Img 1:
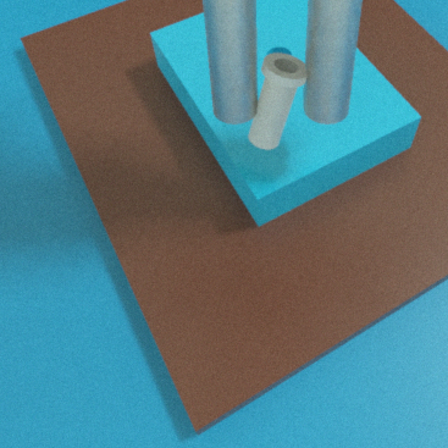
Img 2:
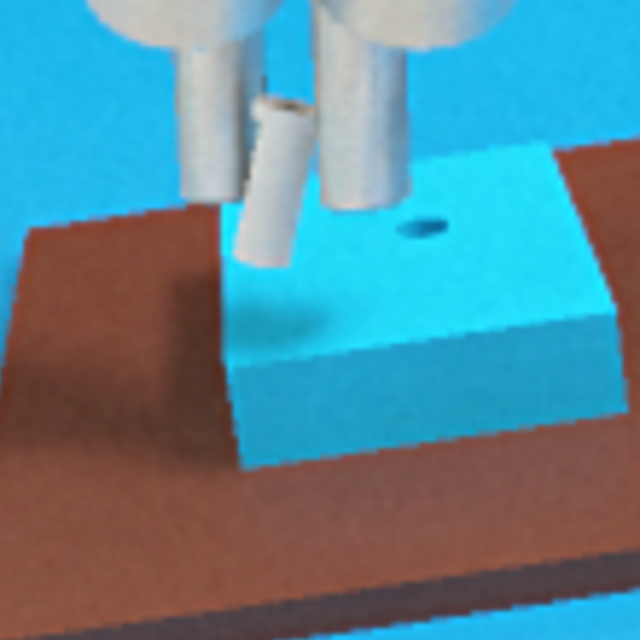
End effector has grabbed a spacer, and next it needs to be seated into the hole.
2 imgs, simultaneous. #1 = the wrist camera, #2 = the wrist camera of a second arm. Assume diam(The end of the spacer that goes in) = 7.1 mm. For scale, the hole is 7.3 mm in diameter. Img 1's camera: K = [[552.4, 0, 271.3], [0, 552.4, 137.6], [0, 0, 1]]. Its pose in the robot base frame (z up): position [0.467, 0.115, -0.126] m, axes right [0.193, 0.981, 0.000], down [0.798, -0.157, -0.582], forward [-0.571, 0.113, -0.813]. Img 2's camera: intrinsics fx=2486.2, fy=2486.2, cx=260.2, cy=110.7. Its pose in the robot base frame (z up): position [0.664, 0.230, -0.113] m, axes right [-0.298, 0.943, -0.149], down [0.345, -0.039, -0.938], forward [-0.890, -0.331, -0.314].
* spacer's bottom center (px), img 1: [263, 139]
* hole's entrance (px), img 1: [279, 56]
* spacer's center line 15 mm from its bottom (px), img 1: [280, 84]
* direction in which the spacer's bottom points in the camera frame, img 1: [-0.24, 0.76, 0.60]
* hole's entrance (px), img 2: [422, 227]
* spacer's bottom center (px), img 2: [261, 259]
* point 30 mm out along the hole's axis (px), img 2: [393, 18]
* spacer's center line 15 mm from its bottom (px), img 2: [285, 143]
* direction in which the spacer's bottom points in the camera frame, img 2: [-0.20, 0.96, 0.20]
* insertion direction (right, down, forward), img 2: [0.15, 0.94, 0.31]
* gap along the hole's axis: 10.4 mm
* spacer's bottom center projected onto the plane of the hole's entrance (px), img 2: [273, 336]
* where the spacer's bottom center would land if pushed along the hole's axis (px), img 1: [264, 164]

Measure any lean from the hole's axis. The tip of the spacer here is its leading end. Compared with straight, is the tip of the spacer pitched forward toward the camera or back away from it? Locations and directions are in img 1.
The tip is pitched forward toward the camera.

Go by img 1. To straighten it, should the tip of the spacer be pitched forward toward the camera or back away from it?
The tip should be pitched back away from the camera.

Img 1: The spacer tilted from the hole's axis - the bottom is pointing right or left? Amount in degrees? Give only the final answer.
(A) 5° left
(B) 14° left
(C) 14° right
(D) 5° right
B

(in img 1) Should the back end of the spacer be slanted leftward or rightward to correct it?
It should be slanted leftward.

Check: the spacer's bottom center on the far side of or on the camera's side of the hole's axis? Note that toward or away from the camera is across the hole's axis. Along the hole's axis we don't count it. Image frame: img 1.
camera's side
